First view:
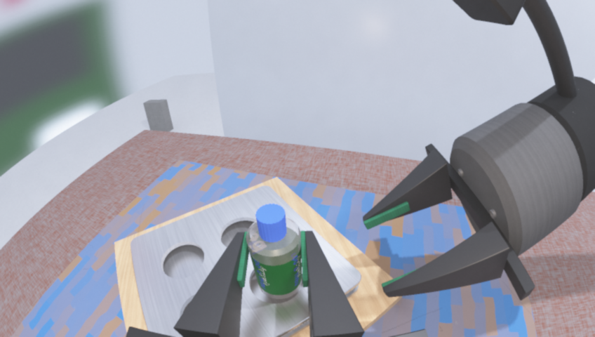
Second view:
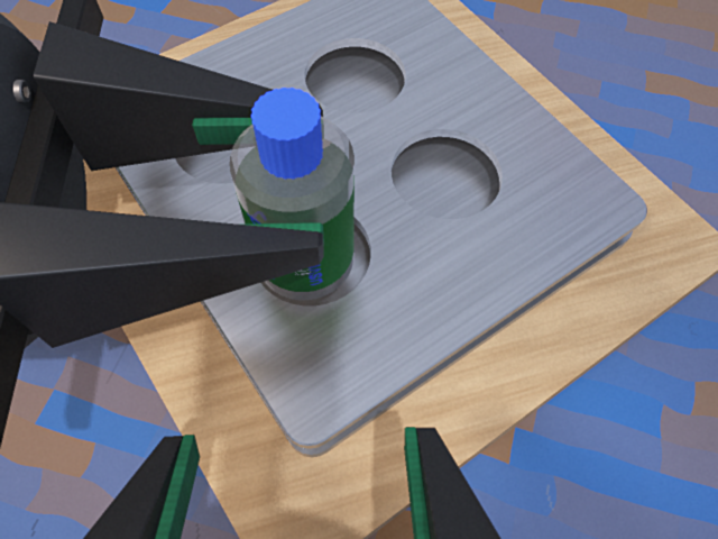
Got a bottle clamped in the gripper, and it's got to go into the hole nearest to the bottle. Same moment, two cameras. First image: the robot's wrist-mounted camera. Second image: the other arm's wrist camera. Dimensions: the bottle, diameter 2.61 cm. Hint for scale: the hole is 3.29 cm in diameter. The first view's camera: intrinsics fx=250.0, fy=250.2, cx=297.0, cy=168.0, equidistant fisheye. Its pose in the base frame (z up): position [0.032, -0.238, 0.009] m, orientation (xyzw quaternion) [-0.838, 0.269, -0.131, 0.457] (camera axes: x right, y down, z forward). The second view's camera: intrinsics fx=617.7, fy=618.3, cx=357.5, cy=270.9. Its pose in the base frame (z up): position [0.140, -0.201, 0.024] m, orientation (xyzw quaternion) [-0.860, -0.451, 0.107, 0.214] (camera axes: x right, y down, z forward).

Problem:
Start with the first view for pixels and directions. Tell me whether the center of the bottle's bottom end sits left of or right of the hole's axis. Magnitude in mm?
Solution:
Right, 2 mm
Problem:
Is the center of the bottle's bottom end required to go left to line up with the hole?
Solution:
Yes
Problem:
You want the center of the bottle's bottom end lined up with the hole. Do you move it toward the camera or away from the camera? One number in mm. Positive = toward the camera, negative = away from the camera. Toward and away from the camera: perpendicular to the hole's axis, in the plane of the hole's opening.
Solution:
-2
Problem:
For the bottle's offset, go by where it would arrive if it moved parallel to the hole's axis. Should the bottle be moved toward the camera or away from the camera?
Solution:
away from the camera
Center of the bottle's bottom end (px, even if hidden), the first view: (280, 281)
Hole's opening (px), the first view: (275, 279)
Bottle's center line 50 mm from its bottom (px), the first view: (271, 225)
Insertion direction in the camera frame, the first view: [0.03, 0.84, 0.55]
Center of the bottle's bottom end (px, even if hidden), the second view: (305, 259)
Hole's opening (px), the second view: (311, 251)
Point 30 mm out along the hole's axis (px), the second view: (303, 187)
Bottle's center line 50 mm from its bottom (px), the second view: (289, 140)
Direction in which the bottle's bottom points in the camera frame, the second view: [-0.01, 0.46, 0.89]
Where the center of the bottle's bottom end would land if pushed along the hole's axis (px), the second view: (305, 260)
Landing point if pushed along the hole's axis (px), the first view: (280, 281)
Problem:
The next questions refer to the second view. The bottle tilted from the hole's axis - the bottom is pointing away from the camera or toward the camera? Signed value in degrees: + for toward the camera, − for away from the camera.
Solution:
0.0
